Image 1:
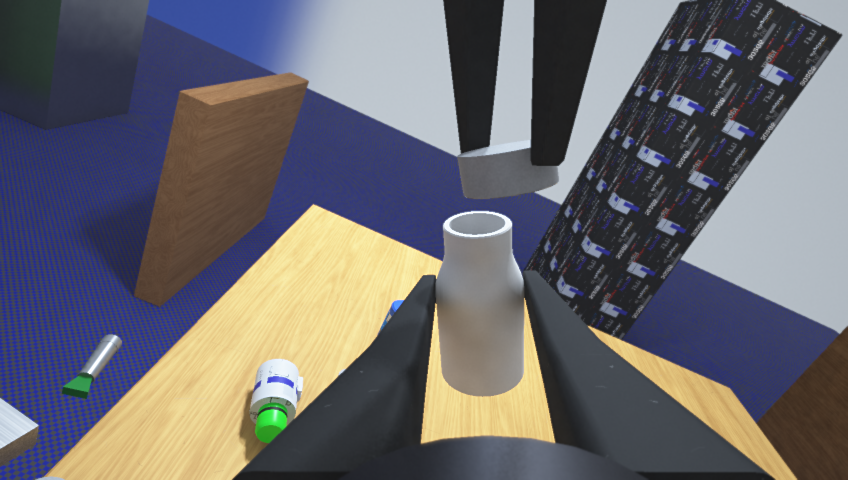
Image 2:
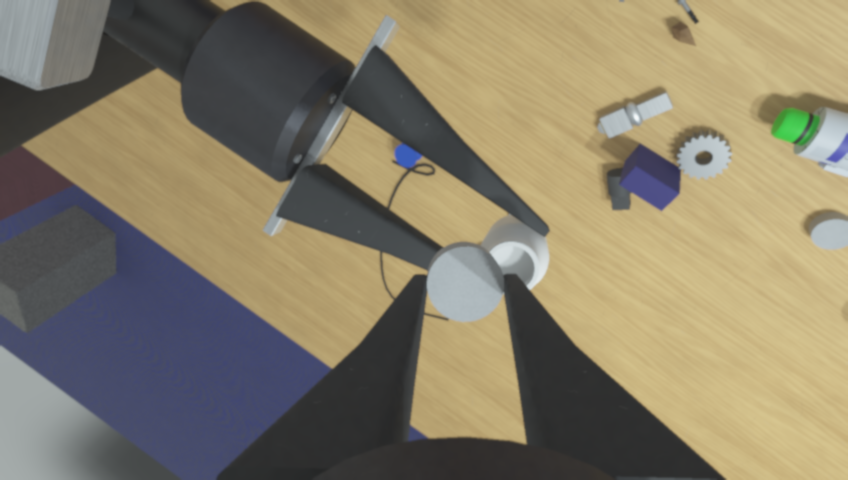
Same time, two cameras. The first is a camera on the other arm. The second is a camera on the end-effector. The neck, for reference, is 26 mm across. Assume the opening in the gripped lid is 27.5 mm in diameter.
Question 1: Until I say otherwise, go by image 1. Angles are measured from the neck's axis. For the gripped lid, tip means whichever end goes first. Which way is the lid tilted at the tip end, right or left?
Right
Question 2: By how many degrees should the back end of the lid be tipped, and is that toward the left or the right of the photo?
7°, toward the right.
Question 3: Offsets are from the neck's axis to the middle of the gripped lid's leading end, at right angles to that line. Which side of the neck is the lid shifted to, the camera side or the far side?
The camera side, 15.6 mm.
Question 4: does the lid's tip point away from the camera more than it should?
no
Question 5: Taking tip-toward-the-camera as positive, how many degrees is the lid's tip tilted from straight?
9 degrees
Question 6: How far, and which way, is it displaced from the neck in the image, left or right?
11.9 mm right
